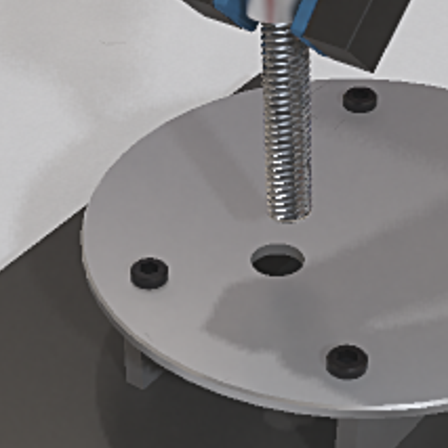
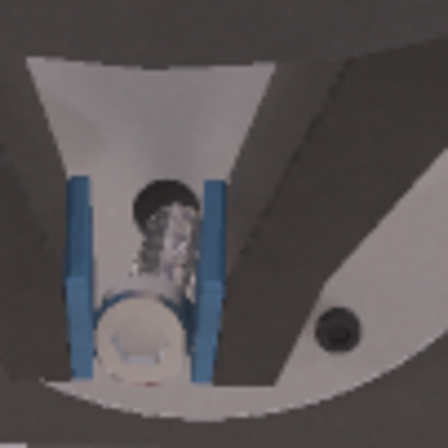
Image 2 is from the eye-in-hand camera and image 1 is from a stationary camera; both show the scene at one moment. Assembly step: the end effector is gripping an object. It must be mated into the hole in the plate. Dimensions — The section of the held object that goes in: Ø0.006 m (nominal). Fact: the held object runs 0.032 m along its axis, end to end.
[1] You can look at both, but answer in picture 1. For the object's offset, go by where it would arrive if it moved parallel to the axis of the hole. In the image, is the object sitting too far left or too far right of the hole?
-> Right
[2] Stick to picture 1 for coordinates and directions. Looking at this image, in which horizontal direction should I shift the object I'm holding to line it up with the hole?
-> To the left.
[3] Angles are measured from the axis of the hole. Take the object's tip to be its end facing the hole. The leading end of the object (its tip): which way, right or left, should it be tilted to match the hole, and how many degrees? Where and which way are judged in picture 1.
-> Left, 3°
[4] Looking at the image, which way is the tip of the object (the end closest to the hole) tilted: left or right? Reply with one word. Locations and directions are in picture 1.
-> right
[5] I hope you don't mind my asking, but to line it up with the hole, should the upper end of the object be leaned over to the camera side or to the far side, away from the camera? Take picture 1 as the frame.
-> Camera side
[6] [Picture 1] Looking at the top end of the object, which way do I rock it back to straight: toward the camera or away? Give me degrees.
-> Toward the camera, 7°
